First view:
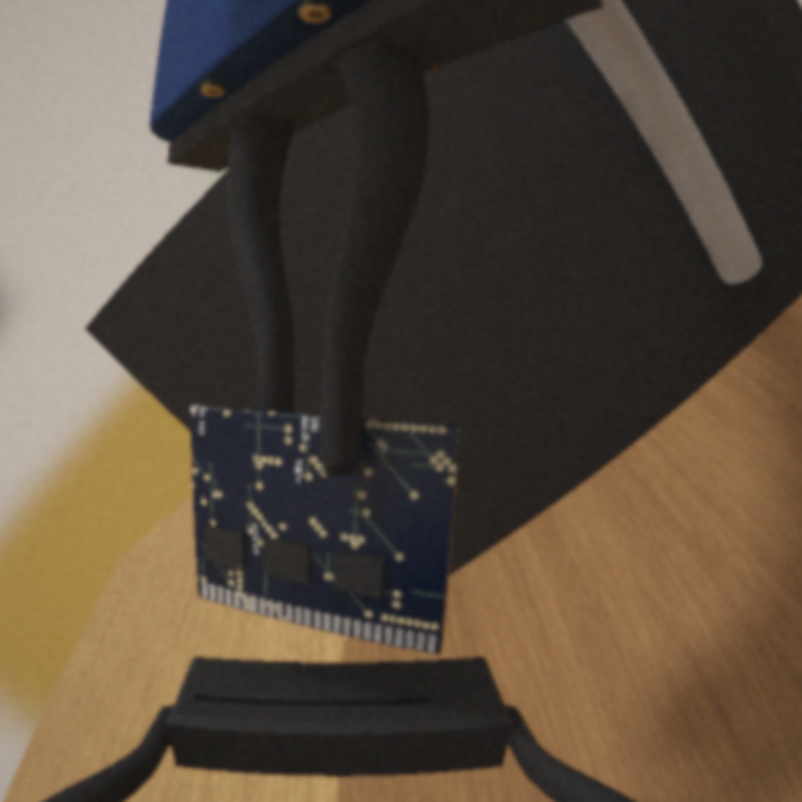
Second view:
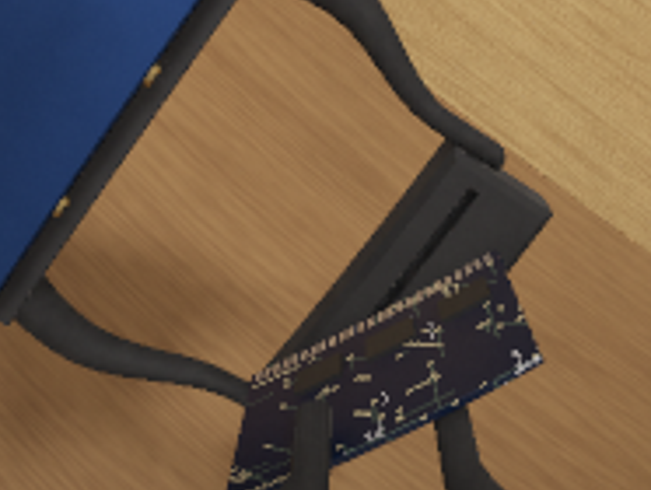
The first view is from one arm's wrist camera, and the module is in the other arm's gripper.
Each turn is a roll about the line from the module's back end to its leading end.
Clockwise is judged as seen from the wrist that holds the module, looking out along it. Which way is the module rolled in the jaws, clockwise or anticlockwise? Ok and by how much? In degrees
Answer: Anticlockwise, 28°

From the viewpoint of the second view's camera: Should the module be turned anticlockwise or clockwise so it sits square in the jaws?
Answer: Clockwise

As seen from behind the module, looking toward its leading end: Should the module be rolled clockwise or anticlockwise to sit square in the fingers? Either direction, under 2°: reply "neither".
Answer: Clockwise

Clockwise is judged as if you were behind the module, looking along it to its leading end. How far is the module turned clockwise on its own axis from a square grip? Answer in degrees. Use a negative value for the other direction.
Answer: -28
